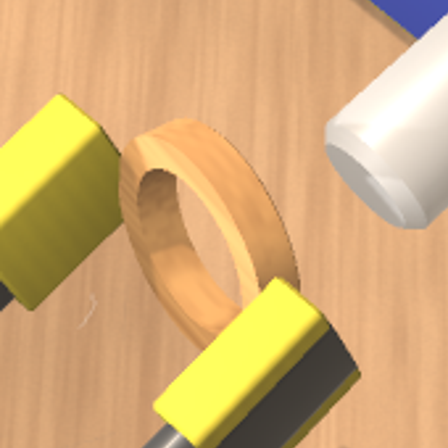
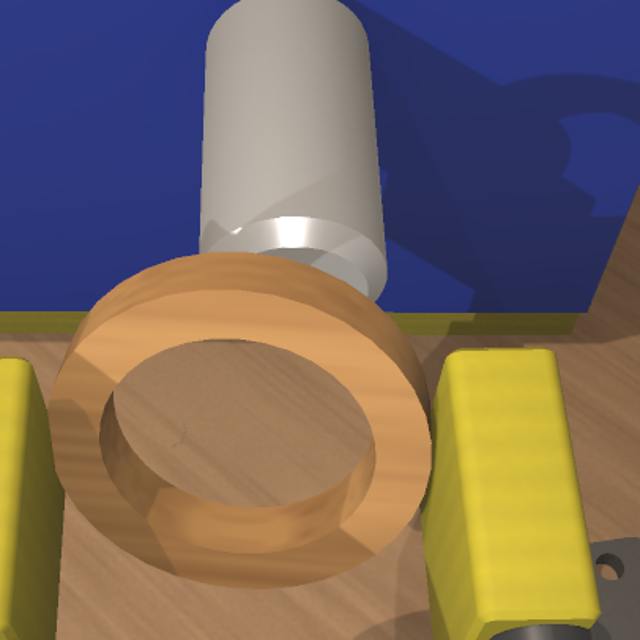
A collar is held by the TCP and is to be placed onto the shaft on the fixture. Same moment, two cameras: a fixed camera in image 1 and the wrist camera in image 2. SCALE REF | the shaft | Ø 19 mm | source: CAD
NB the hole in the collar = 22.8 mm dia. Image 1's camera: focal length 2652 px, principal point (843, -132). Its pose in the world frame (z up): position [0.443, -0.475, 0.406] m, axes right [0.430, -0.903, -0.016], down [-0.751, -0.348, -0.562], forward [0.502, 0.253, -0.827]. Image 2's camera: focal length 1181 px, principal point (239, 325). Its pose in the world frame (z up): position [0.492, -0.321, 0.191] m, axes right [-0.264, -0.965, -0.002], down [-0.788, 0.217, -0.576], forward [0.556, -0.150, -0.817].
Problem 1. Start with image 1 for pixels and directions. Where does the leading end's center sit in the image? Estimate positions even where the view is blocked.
(228, 232)
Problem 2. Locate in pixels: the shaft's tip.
(365, 186)
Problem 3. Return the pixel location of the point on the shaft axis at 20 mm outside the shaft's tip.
(250, 292)
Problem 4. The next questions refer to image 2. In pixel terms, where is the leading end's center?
(243, 409)
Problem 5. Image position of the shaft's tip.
(293, 294)
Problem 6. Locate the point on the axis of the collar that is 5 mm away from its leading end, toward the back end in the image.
(237, 446)
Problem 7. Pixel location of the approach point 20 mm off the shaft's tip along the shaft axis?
(297, 473)
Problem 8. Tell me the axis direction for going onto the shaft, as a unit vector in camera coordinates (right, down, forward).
[0.01, -0.82, 0.58]
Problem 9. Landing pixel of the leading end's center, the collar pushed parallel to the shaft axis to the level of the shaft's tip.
(244, 249)
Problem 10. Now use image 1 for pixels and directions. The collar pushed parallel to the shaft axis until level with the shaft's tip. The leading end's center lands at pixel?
(330, 139)
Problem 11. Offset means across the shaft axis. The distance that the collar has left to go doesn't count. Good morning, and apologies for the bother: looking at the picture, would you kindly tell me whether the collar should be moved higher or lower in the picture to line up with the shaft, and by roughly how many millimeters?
Lower, by 7.6 mm
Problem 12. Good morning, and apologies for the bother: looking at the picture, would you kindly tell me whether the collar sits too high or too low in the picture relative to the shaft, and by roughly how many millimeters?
Too high, by 7.6 mm
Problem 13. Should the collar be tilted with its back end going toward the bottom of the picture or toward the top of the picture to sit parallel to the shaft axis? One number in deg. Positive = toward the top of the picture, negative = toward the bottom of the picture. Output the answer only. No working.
-14.7
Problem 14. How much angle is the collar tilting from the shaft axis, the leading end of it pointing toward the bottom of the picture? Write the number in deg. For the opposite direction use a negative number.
14.7
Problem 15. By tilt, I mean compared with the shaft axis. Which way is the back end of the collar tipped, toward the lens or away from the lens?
Toward the lens
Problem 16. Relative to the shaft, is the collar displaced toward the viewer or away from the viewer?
Toward the viewer
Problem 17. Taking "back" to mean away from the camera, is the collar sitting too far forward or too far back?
too far forward
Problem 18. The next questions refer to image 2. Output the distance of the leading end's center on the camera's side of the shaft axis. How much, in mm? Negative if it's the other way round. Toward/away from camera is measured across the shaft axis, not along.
7.2
